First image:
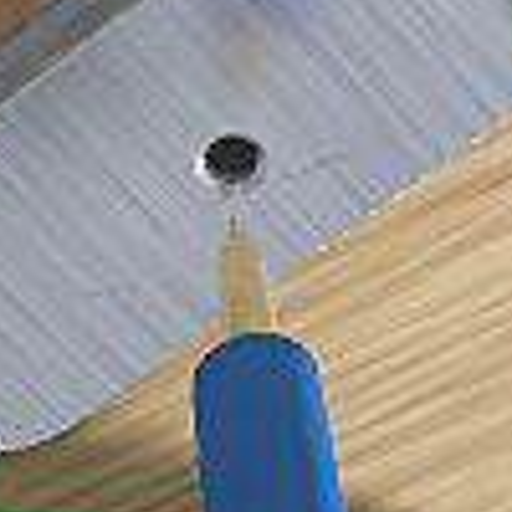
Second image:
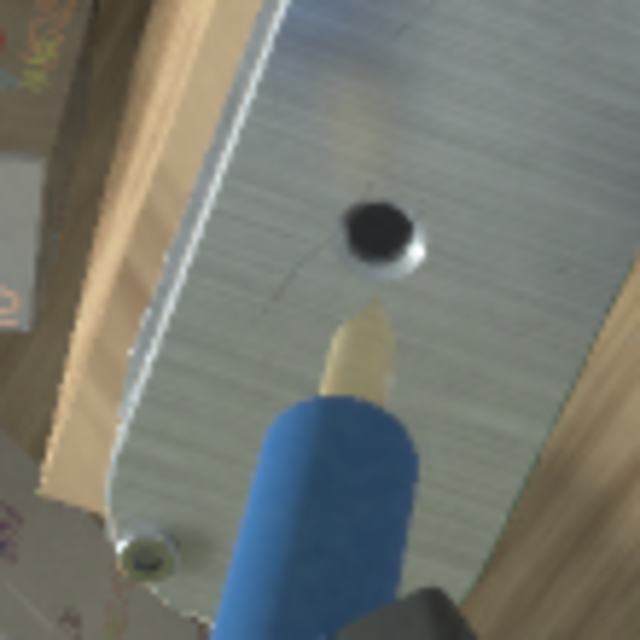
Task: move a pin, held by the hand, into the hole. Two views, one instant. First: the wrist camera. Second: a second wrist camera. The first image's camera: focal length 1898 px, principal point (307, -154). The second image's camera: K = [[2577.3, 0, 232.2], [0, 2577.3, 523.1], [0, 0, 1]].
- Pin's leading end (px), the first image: (233, 221)
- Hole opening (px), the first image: (231, 164)
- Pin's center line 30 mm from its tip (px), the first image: (265, 453)
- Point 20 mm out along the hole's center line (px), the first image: (230, 288)
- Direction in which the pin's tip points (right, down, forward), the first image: [-0.12, -0.41, 0.90]
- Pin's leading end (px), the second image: (375, 301)
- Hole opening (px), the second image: (379, 239)
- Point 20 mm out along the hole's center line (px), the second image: (377, 371)
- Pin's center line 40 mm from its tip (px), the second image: (304, 622)
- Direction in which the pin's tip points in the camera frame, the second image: [0.15, -0.55, 0.82]
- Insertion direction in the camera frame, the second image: [0.06, -0.54, 0.84]
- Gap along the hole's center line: 9.7 mm
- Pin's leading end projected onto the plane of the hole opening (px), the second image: (376, 240)
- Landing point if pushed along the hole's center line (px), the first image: (233, 165)
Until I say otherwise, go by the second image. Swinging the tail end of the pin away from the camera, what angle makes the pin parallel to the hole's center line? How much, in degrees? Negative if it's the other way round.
-1
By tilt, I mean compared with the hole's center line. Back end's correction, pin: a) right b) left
a
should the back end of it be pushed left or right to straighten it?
right
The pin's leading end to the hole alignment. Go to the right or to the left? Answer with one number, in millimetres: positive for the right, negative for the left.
0.2
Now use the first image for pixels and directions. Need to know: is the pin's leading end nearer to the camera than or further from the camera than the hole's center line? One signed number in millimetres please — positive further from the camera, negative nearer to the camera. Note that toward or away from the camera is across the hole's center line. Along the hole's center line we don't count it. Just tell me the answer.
0.0
